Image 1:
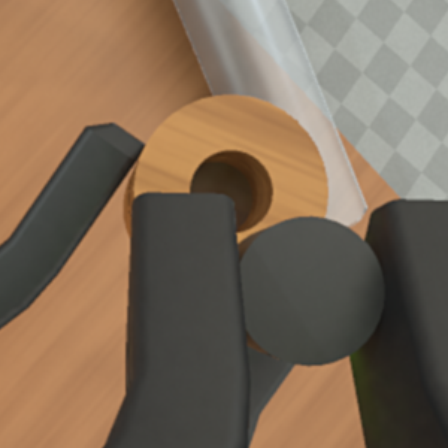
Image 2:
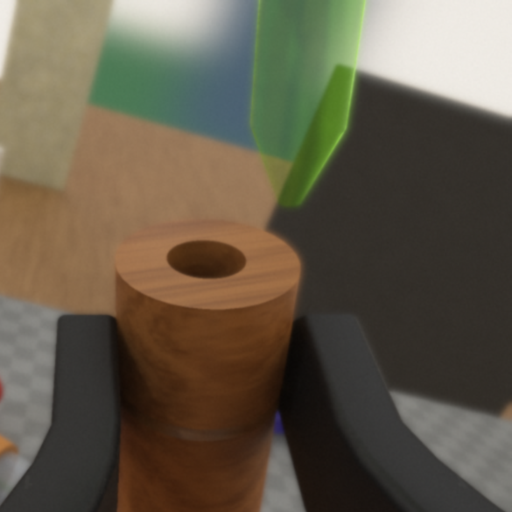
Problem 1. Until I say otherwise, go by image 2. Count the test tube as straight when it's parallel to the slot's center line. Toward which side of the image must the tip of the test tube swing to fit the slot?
Left

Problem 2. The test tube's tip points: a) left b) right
b

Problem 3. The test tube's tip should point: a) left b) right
a

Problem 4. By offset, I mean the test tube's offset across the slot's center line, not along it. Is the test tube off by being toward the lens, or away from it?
Toward the lens, 7 mm.

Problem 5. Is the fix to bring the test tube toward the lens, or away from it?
Away from the lens, 7 mm.

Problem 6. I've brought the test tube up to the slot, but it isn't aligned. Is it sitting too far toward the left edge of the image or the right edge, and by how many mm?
The right edge, 8 mm

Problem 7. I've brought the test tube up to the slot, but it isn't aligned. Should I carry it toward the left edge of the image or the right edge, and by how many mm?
The left edge, 8 mm

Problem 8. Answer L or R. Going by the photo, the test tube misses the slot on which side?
R
